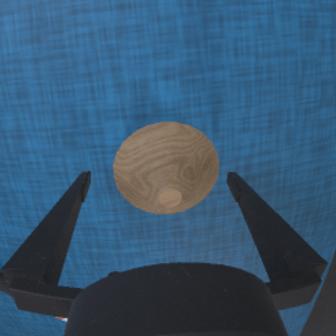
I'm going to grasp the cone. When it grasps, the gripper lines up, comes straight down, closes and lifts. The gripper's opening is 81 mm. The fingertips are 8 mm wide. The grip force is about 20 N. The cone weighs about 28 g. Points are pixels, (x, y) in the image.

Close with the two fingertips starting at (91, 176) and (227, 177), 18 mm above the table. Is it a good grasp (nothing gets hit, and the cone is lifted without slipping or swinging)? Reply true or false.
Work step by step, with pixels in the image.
Way in: clear.
The fingers overlap it by 13 mm from their tips.
They meet a corner or a slope.
That's too steep for friction to hold.
Answer: false
